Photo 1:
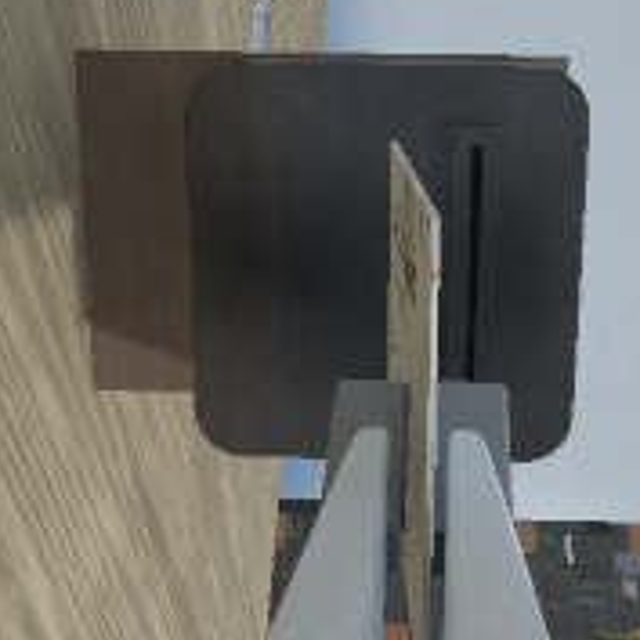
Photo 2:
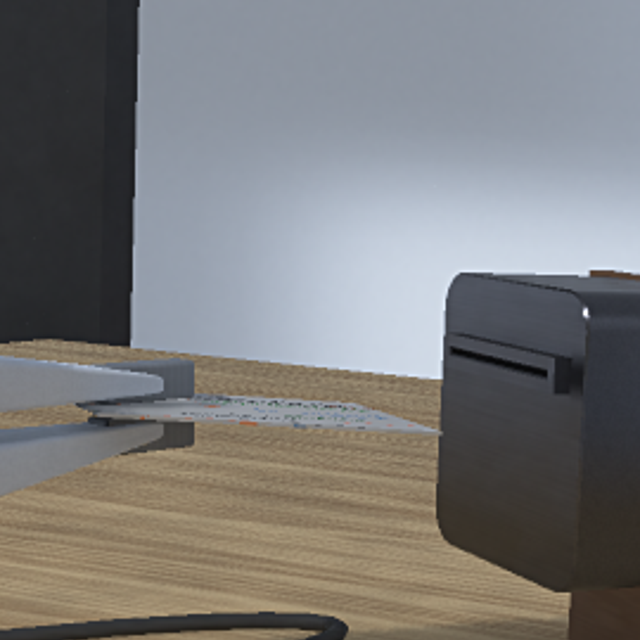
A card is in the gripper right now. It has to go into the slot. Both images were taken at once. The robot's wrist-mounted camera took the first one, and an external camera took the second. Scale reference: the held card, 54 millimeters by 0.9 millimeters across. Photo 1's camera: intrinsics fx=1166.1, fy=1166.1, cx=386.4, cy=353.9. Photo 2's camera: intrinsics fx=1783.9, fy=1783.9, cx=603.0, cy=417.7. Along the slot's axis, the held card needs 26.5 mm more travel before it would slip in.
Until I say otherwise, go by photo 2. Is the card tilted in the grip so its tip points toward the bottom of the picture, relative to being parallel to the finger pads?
Yes
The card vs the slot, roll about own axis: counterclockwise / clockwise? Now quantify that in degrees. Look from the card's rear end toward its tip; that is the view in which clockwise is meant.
Counterclockwise, 0.2°
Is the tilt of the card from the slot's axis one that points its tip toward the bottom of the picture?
Yes
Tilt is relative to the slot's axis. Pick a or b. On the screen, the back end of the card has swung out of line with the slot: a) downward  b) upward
b
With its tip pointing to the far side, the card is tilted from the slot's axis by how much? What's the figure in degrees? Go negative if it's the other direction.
0.4
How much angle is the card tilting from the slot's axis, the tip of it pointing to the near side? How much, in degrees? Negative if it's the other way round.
-0.4
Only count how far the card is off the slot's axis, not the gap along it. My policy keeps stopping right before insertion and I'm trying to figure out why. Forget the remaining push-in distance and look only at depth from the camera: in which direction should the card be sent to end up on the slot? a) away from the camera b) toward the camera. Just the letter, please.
b
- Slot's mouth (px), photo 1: [473, 288]
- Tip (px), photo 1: [392, 298]
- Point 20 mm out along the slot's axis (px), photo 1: [477, 312]
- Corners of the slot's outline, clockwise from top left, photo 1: [473, 150], [482, 151], [473, 418], [464, 418]
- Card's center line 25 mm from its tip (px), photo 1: [399, 334]
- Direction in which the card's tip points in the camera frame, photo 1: [-0.04, -0.26, 0.96]
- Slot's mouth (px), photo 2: [495, 362]
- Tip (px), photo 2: [396, 418]
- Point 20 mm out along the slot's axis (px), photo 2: [428, 362]
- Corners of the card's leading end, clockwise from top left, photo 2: [357, 404], [440, 431], [439, 434], [357, 407]
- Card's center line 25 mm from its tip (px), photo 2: [307, 413]
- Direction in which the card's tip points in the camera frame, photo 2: [0.85, 0.05, 0.53]
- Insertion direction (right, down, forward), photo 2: [0.85, -0.02, 0.52]
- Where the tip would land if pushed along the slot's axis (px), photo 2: [486, 416]
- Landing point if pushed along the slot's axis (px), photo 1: [395, 269]
